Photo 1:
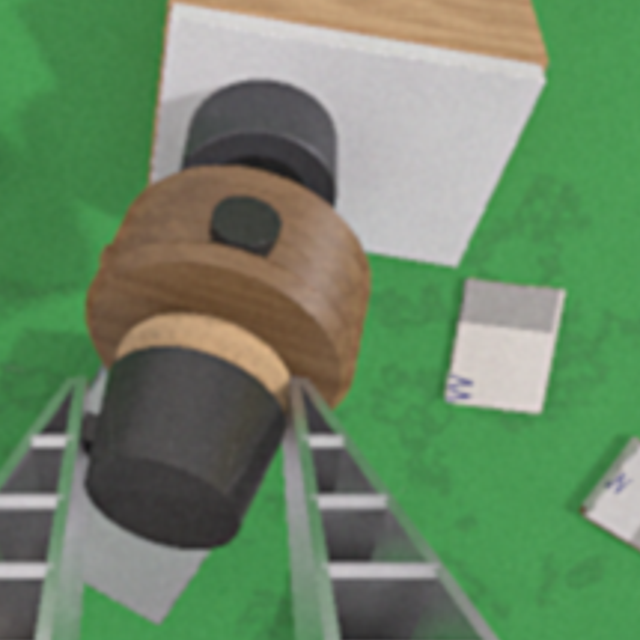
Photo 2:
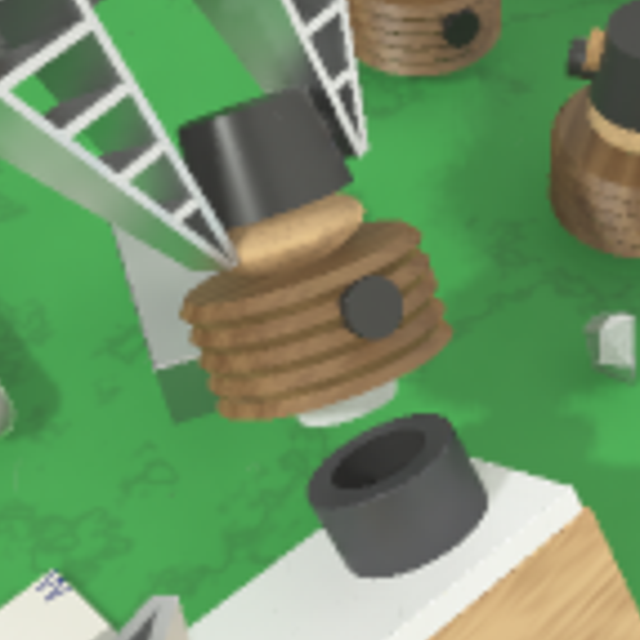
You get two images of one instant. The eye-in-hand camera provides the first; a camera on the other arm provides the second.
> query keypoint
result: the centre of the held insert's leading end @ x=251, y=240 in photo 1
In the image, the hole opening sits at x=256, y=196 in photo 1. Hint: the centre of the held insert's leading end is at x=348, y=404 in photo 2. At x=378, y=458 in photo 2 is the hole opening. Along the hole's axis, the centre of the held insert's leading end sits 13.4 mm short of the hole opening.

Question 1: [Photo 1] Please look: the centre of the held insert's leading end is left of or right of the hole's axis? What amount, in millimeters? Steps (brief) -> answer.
Tip at x=251, y=240, hole at x=256, y=196
Gap along the axis ≈ 13.4 mm
Pushed straight in, it lands at x=256, y=196
Its miss has a component of 0.2 px right
Scale that way ≈ 4.83 px/mm
Offset = 0.2 / 4.83 = 0.0 mm
=> 0.0 mm
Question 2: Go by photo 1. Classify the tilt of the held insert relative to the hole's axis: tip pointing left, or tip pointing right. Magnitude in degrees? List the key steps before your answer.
Tip at x=251, y=240
50 mm back along its center line: x=180, y=447
If it were straight, that would be at x=229, y=456
The difference has a component of 49.6 px left
At about 6.31 px/mm, that's 49.6 / 6.31 = 7.9 mm
Its tail end leans asin(7.9 / 50) = 9° that way, so its tip points right
=> Right, 9°
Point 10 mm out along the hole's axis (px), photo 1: x=252, y=228
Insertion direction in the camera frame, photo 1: [0.12, -0.70, 0.70]
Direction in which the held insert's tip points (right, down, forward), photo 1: [0.27, -0.68, 0.68]
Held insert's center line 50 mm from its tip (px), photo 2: x=261, y=163
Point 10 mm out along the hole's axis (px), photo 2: x=356, y=418
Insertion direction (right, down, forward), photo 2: [0.40, 0.81, 0.43]
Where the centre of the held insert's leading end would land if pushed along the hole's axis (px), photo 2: x=378, y=458
